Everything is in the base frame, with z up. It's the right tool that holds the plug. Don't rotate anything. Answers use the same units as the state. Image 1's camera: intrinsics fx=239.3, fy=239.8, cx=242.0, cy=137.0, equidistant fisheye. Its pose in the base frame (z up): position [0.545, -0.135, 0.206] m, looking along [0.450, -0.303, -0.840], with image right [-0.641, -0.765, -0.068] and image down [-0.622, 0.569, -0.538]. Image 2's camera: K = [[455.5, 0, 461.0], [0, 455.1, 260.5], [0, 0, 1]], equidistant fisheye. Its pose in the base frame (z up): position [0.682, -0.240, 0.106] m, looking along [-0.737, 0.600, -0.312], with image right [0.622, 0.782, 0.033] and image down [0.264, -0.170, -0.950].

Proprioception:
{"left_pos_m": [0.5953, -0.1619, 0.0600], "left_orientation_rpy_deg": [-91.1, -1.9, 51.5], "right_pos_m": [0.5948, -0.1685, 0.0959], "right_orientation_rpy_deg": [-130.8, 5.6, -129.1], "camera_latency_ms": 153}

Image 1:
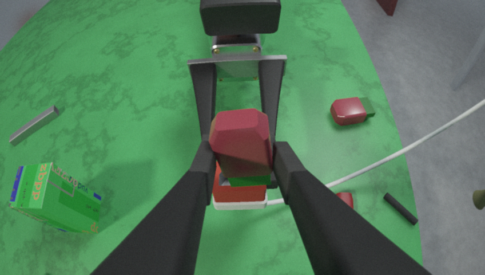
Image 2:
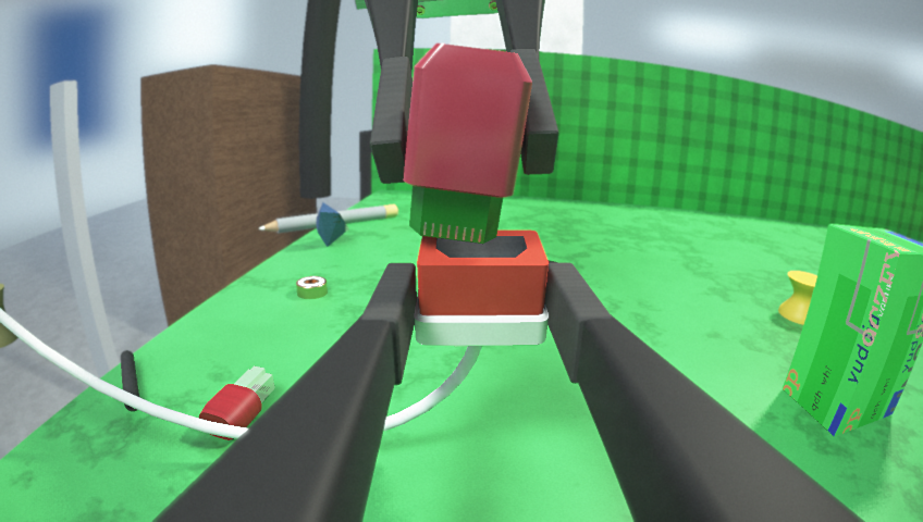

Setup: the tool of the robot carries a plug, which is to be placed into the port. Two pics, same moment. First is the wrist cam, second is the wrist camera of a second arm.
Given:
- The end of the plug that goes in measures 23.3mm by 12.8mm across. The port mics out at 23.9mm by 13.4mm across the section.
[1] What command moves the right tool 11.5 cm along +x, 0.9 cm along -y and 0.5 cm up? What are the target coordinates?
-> [0.7098, -0.1775, 0.1009]
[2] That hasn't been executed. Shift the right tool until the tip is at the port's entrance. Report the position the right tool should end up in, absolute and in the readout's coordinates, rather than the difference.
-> [0.6017, -0.1642, 0.0925]
